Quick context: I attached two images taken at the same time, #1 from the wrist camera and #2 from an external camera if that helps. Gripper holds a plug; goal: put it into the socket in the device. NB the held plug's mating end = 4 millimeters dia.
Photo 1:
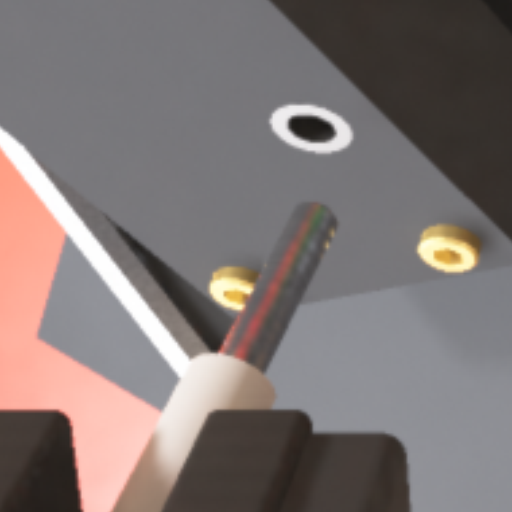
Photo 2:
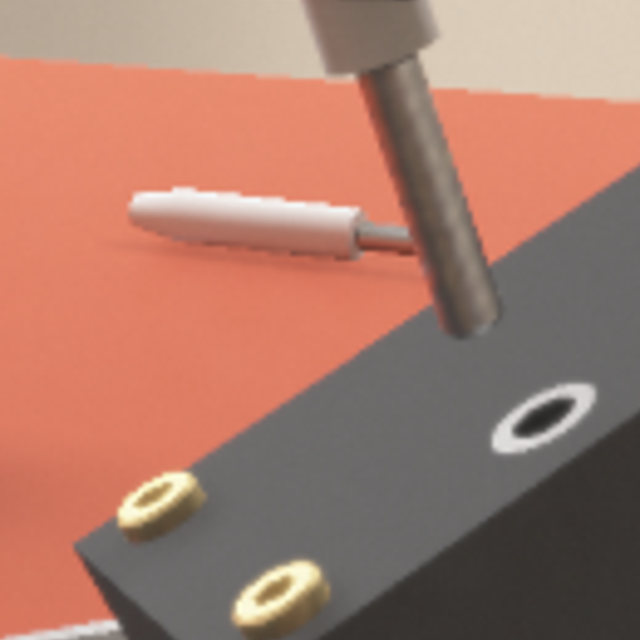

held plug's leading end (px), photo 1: [318, 213]
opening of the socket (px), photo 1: [311, 128]
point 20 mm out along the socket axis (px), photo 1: [251, 329]
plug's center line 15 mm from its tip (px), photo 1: [247, 353]
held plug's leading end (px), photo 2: [476, 329]
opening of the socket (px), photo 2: [543, 418]
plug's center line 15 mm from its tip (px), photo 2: [398, 100]
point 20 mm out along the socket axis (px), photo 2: [399, 147]
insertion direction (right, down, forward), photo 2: [0.42, 0.87, 0.25]
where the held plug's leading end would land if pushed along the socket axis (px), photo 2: [535, 439]
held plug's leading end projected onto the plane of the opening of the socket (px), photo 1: [340, 134]
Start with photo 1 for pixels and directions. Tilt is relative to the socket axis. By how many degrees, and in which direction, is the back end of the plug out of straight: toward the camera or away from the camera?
5°, toward the camera
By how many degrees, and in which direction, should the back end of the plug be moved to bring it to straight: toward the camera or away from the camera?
5°, away from the camera
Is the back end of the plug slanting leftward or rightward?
It slants leftward.
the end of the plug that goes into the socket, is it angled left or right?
right
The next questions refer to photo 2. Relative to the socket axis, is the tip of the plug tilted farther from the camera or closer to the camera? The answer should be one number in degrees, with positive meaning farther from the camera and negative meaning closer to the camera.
-5
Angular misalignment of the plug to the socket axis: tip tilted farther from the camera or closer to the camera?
closer
